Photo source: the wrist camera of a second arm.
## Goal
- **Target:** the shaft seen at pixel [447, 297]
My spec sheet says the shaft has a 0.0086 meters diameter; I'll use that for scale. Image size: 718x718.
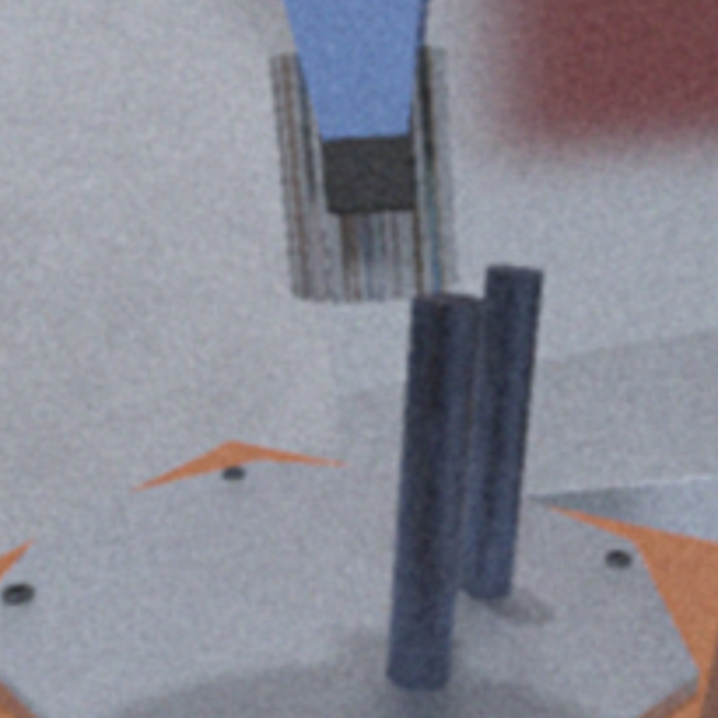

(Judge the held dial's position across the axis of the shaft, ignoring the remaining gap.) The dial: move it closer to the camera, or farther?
Farther
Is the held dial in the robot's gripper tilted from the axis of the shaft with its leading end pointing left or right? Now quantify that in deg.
right, 8°
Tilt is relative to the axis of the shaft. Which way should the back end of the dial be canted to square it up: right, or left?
It should be canted right.
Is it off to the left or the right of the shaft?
left
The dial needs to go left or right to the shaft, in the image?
Right
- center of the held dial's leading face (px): [375, 287]
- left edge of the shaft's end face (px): [411, 295]
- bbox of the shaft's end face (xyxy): [411, 290, 482, 305]
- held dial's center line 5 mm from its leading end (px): [371, 238]
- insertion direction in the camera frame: [-0.07, 0.97, 0.25]
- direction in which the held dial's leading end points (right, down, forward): [0.06, 0.97, 0.25]
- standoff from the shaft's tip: 3.3 mm
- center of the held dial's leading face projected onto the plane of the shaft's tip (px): [373, 317]
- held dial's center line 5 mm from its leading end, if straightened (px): [378, 238]
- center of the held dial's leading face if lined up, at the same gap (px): [449, 270]
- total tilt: 8°
